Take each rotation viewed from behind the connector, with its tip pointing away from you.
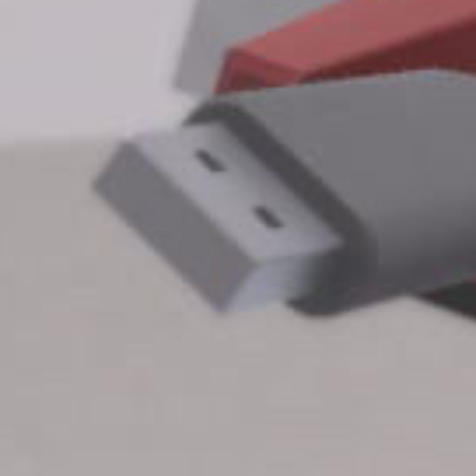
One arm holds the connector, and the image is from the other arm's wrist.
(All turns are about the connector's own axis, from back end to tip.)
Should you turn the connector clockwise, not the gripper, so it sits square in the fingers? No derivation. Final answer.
yes
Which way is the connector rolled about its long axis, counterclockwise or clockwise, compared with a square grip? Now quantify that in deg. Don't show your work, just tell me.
counterclockwise, 22°
